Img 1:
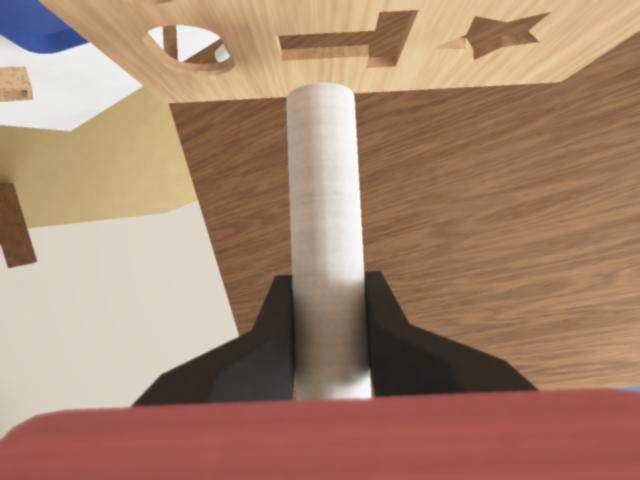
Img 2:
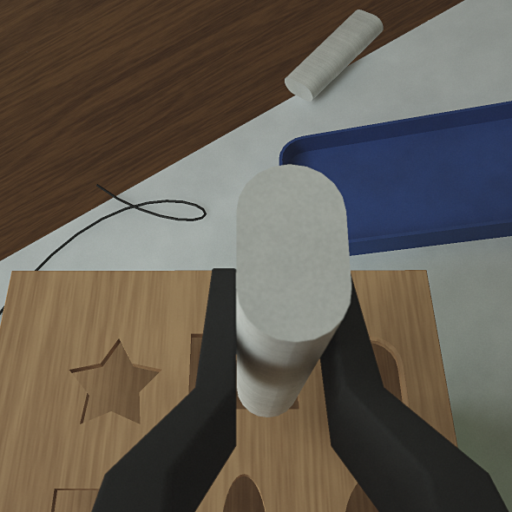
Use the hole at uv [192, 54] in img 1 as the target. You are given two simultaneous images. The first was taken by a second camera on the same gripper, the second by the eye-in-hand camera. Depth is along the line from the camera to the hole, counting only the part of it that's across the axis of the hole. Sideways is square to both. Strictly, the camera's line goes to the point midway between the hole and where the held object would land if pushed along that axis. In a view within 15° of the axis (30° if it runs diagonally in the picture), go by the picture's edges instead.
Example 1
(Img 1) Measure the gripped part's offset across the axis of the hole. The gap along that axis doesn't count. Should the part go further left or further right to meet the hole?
left
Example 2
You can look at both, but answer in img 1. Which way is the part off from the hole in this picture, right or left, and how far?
Right, 35 mm
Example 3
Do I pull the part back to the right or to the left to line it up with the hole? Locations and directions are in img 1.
left
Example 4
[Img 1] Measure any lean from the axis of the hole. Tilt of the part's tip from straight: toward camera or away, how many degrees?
Away, 8.4°
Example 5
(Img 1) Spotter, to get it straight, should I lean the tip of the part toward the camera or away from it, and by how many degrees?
Toward the camera, 8.4°
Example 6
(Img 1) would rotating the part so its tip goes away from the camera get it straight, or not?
no
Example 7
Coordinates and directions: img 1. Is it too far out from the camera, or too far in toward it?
Too far in toward the camera, 5 mm.
